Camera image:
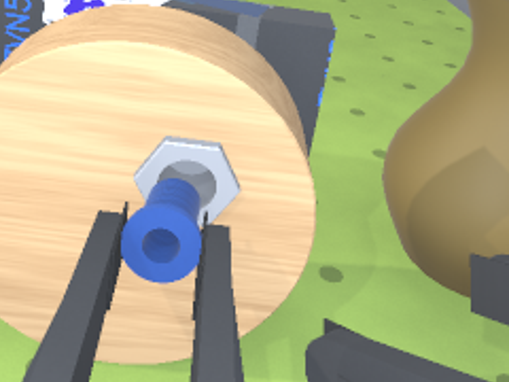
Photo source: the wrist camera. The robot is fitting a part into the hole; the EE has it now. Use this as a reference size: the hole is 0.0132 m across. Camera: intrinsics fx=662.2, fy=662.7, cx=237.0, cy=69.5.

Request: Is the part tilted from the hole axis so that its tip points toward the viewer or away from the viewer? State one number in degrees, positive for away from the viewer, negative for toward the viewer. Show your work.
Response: If it were straight, the part would be seen about 34° from end-on
It's seen about 26° from end-on
Its rear end leans 34 - 26 = 8° toward the viewer, so its tip points away from the viewer
Answer: 8
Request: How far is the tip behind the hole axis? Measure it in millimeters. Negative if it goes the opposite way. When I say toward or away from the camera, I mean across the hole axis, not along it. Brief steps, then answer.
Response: Tip at (174, 203), hole at (186, 186)
Gap along the axis ≈ 2.0 mm
Pushed straight in, it lands at (175, 197)
Its miss has a component of 12.9 px away from the viewer
Scale that way ≈ 3.87 px/mm
Offset = 12.9 / 3.87 = 3.3 mm
Answer: 3.3
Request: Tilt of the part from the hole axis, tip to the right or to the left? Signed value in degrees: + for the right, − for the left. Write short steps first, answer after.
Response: Tip at (174, 203)
10 mm back along its center line: (167, 224)
If it were straight, that would be at (169, 230)
The difference has a component of 3.1 px to the left
At about 4.91 px/mm, that's 3.1 / 4.91 = 0.6 mm
Its rear end leans asin(0.6 / 10) = 3° that way, so its tip points to the right
Answer: 3
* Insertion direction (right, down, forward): [0.00, -0.38, 0.93]
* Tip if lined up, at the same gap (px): (186, 191)
